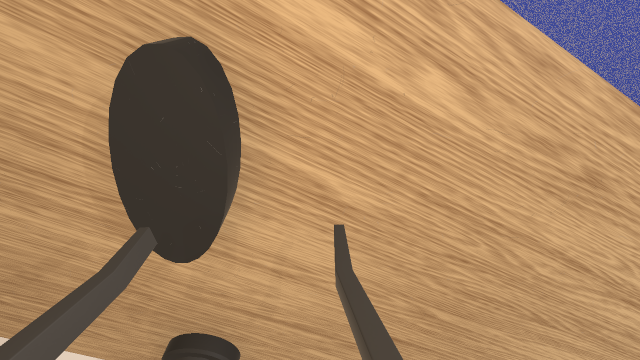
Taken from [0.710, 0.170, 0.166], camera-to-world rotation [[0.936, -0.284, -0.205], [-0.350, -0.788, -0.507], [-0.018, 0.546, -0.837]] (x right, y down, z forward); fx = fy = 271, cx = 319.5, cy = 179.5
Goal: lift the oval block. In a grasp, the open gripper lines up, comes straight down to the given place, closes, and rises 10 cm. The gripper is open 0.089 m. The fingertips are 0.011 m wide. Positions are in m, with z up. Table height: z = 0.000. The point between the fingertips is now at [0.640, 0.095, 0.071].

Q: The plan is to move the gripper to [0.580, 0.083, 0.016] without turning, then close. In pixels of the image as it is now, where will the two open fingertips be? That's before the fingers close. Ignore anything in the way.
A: [136, 212] and [257, 210]

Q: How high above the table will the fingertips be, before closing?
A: 0.016 m

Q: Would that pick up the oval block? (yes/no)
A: yes

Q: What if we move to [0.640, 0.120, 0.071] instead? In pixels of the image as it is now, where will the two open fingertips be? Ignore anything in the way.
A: [116, 197] and [315, 193]

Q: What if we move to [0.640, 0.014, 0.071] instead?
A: [236, 321] and [375, 320]
